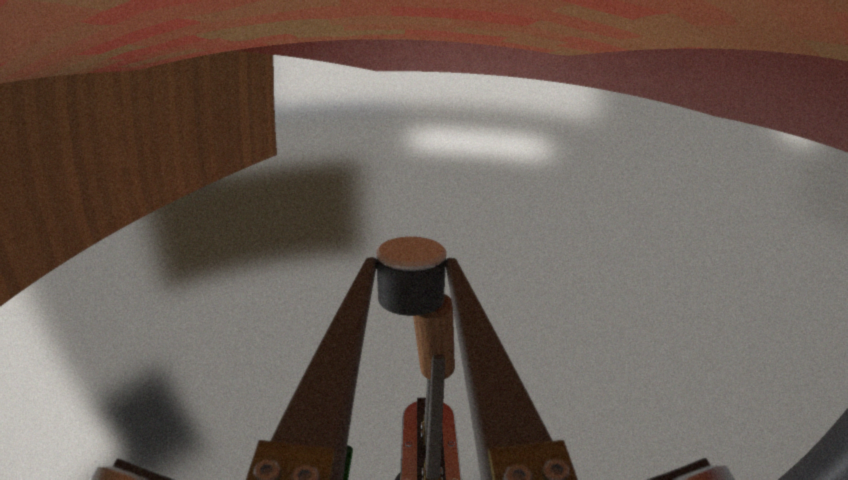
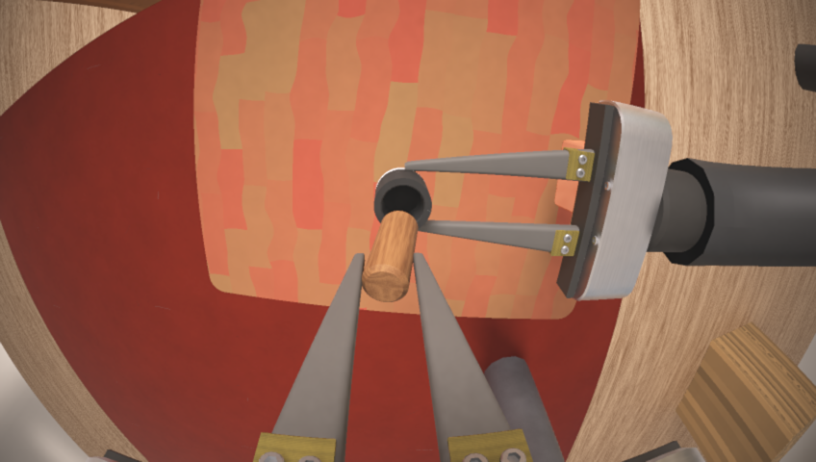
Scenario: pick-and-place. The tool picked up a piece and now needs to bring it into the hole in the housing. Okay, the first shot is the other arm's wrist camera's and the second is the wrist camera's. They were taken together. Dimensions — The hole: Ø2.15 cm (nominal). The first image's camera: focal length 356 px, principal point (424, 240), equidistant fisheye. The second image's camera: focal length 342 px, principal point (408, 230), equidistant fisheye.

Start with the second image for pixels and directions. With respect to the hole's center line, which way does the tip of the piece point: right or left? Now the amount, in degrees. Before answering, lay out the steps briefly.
Tip at (399, 226)
30 mm back along its center line: (391, 258)
If it were straight, that would be at (401, 253)
The difference has a component of 11.2 px left
At about 2.33 px/mm, that's 11.2 / 2.33 = 4.8 mm
Its back end leans asin(4.8 / 30) = 9° that way, so its tip points right
So: right, 9°

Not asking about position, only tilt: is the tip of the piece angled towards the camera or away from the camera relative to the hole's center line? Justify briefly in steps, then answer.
Tip at (399, 226)
30 mm back along its center line: (391, 258)
If it were straight, that would be at (401, 253)
The difference has a component of 5.1 px away from the camera
At about 2.06 px/mm, that's 5.1 / 2.06 = 2.5 mm
Its back end leans asin(2.5 / 30) = 5° that way, so its tip points towards the camera
So: towards

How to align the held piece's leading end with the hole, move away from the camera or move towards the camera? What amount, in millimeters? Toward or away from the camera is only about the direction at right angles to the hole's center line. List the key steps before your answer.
The second image: tip at (399, 226), hole at (402, 206)
The first image: tip at (432, 301), hole at (411, 297)
Let g be the gap along the axis, d the offset away from the second image's camera, and s the offset to the right in the second image
s ≈ -2.5 mm
In the second image it looks 9.7 mm out along the axis: 0.33 g + 0.94 d + 0.02 s = 9.7
In the first image it looks 1.7 mm out along the axis: 0.86 g + 0.06 d + 0.51 s = 1.7
Solving: g = 2.8 mm, d = 9.4 mm
So: towards, 9.4 mm
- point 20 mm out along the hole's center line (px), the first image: (411, 333)
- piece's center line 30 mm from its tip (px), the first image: (435, 345)
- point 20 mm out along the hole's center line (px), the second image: (404, 221)
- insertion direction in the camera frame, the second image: [-0.05, -0.40, 0.92]
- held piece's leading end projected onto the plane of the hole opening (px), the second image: (399, 223)
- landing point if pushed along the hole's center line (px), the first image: (432, 295)
